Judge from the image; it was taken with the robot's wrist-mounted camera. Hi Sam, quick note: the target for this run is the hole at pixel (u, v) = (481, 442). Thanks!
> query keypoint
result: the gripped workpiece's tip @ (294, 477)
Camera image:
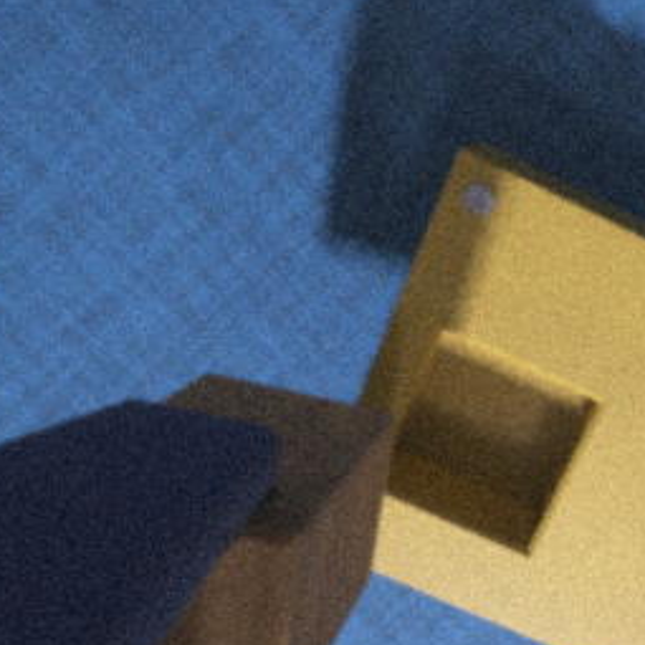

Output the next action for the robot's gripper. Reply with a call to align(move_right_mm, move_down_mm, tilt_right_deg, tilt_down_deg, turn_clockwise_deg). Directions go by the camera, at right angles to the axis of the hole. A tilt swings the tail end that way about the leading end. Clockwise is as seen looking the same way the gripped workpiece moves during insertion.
align(26.1, -1.5, -2, 1, 13)
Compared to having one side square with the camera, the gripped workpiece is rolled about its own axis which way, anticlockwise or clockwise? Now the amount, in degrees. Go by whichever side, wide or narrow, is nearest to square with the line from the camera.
anticlockwise, 31°
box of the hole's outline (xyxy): [366, 325, 599, 551]
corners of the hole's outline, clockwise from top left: (432, 325), (599, 403), (527, 551), (366, 480)
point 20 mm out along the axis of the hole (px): (457, 486)
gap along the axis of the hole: 1.2 cm
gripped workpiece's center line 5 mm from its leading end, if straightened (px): (282, 488)
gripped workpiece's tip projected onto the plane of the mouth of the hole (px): (319, 451)
